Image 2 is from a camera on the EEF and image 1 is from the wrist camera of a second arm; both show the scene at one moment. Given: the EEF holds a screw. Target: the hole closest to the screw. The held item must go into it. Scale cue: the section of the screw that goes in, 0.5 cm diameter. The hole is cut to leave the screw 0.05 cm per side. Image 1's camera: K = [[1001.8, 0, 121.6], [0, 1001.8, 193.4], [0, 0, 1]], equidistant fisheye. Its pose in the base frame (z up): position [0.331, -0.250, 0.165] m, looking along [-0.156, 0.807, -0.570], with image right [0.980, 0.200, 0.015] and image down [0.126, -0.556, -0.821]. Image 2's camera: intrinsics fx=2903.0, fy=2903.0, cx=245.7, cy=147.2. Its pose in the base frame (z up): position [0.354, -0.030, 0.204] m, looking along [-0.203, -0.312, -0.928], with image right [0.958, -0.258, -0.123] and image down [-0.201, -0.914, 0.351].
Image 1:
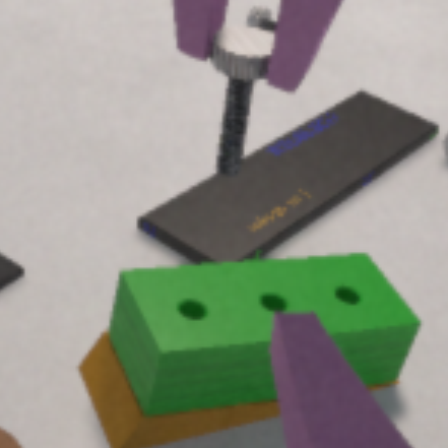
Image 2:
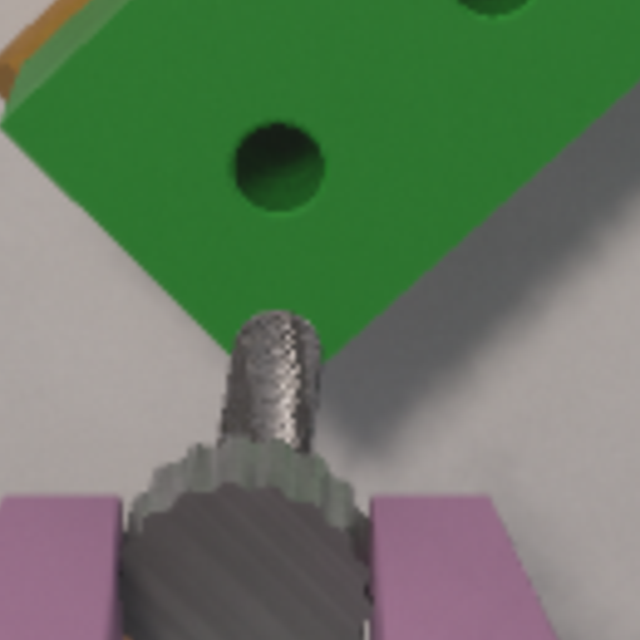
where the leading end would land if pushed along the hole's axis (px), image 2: [280, 180]

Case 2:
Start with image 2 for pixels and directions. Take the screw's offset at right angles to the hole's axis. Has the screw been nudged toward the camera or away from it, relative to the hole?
Away from it

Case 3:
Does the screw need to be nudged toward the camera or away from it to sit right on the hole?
Toward it
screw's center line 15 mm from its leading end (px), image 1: [237, 102]
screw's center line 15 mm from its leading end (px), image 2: [260, 473]
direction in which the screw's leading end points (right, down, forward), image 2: [0.07, -0.35, 0.94]
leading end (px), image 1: [227, 170]
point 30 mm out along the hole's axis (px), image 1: [223, 189]
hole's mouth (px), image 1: [192, 309]
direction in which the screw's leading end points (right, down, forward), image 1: [-0.07, 0.81, 0.58]
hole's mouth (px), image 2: [278, 169]
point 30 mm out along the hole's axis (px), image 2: [276, 309]
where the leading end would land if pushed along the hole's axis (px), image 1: [191, 311]
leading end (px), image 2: [278, 349]

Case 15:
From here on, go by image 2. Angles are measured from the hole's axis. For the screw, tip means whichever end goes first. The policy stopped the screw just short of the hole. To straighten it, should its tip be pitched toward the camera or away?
Its tip should be pitched away from the camera.
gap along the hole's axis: 35 mm

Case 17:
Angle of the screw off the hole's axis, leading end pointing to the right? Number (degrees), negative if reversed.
3
